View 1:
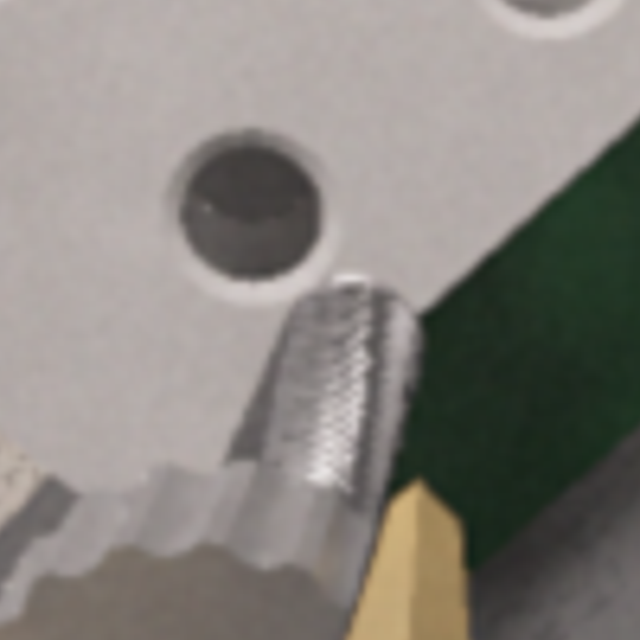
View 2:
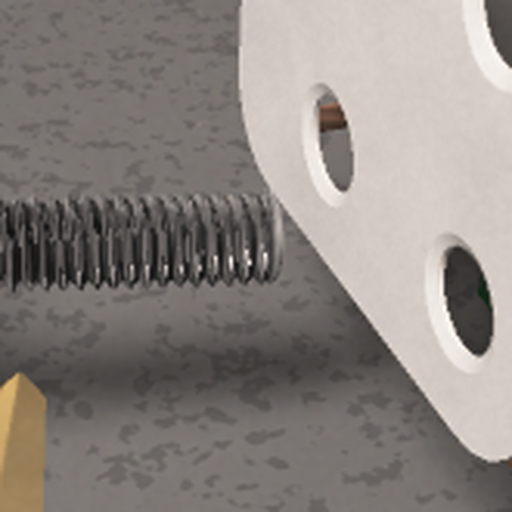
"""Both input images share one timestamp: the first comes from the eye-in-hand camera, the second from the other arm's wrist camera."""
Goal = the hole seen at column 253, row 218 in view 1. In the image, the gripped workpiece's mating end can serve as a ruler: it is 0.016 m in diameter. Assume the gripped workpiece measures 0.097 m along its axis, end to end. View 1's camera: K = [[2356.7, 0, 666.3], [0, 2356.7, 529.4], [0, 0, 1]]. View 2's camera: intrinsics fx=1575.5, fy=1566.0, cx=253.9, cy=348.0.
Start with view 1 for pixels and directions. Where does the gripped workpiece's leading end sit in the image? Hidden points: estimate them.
[354, 340]

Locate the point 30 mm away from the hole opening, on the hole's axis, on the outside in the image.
[258, 284]

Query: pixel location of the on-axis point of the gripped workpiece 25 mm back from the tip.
[325, 421]

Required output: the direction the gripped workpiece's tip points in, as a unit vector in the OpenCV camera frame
[0.00, -0.41, 0.91]

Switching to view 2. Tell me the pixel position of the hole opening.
[327, 145]

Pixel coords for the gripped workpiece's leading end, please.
[272, 237]

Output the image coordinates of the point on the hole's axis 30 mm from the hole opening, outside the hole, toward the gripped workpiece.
[149, 176]

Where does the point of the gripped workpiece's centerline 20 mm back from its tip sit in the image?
[153, 240]

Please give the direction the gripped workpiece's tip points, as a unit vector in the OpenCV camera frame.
[0.97, -0.04, 0.23]

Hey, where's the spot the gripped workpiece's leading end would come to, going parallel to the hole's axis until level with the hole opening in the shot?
[319, 228]

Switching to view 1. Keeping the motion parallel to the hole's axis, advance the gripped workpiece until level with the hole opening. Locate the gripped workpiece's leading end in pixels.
[350, 319]

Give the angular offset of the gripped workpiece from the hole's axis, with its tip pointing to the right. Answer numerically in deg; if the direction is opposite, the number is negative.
10.3

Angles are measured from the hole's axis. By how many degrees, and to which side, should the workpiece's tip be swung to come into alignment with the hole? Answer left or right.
10.3 degrees, left

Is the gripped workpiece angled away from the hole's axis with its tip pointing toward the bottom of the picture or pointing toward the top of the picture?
Up

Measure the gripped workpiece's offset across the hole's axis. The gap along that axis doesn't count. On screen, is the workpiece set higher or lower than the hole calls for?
lower

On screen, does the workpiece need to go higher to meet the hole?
Yes

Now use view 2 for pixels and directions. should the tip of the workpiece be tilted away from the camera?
yes
